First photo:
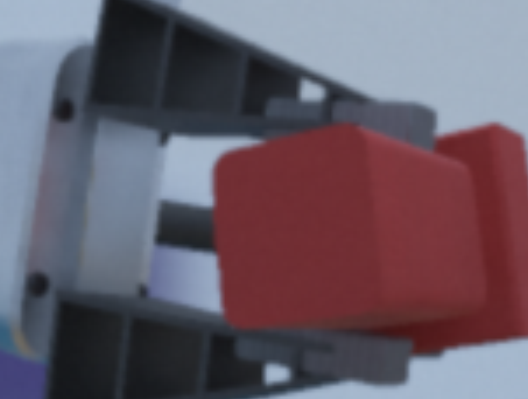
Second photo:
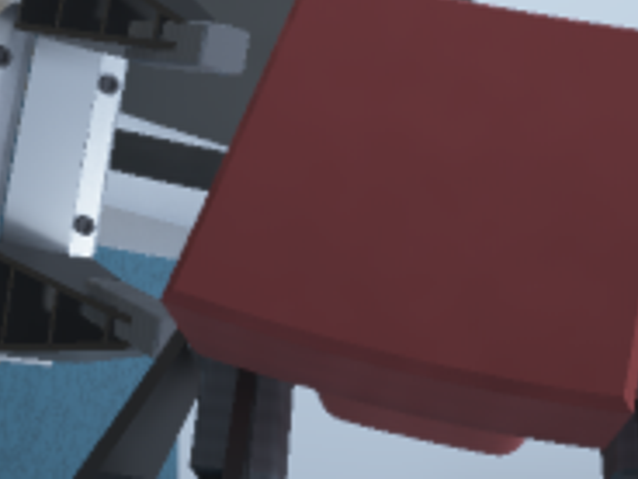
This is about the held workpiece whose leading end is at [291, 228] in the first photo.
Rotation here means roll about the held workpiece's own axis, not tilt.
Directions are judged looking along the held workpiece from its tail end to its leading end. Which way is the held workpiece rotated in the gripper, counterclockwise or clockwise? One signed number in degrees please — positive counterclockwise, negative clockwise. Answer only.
-14

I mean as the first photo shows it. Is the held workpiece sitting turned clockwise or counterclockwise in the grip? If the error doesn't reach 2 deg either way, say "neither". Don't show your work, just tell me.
Counterclockwise
